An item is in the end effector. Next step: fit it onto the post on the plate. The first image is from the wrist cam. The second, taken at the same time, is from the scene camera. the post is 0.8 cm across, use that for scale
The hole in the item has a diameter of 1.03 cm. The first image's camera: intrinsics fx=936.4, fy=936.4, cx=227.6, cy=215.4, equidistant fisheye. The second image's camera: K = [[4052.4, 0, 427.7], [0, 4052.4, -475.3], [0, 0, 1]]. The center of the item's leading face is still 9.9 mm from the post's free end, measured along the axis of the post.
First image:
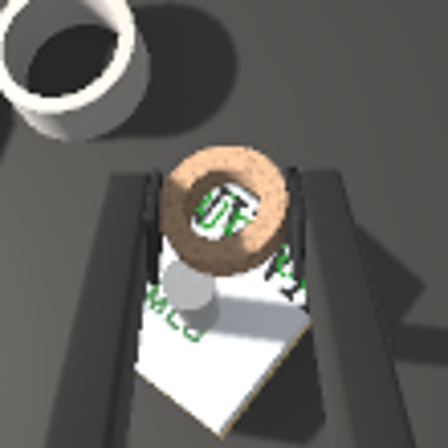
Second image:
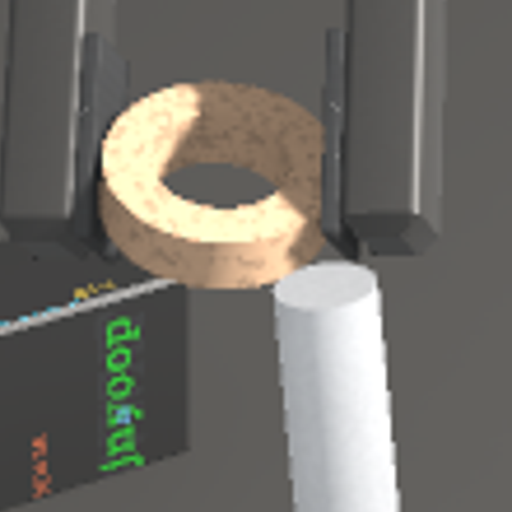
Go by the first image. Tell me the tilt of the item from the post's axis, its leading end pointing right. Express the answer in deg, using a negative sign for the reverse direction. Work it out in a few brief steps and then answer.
Leading end at (228, 218)
10 mm back along its center line: (212, 184)
If it were straight, that would be at (229, 204)
The difference has a component of 16.7 px left
At about 7.94 px/mm, that's 16.7 / 7.94 = 2.1 mm
Its back end leans asin(2.1 / 10) = 12° that way, so its leading end points right
Answer: 12

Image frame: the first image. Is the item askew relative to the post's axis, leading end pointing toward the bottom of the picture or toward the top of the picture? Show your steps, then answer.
Leading end at (228, 218)
10 mm back along its center line: (212, 184)
If it were straight, that would be at (229, 204)
The difference has a component of 21.6 px toward the top of the picture
At about 7.78 px/mm, that's 21.6 / 7.78 = 2.8 mm
Its back end leans asin(2.8 / 10) = 16° that way, so its leading end points toward the bottom of the picture
Answer: down

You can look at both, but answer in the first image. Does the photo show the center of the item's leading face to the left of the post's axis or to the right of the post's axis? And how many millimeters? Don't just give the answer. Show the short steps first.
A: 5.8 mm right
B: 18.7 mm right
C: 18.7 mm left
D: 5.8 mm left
Leading end at (228, 218), post at (188, 282)
Gap along the axis ≈ 9.9 mm
Pushed straight on, it lands at (228, 230)
Its miss has a component of 39.9 px right
Scale that way ≈ 6.87 px/mm
Offset = 39.9 / 6.87 = 5.8 mm
Answer: A

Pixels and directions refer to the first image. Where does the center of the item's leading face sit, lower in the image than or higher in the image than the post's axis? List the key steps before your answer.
Leading end at (228, 218), post at (188, 282)
Gap along the axis ≈ 9.9 mm
Pushed straight on, it lands at (228, 230)
Its miss has a component of 51.6 px toward the top of the picture
Scale that way ≈ 6.8 px/mm
Offset = 51.6 / 6.8 = 7.6 mm
Answer: higher
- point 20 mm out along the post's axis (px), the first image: (182, 264)
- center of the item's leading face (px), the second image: (217, 209)
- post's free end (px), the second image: (325, 285)
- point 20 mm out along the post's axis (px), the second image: (301, 42)
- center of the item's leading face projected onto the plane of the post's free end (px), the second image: (230, 331)

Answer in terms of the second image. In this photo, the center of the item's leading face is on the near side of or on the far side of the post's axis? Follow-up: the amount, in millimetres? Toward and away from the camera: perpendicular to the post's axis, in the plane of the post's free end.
6.0 mm to the near side

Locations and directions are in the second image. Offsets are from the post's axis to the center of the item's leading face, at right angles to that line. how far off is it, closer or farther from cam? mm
closer, 6.0 mm

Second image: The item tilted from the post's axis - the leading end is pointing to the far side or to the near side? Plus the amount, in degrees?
19 degrees to the far side

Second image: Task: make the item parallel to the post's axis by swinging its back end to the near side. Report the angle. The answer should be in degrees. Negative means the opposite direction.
-19
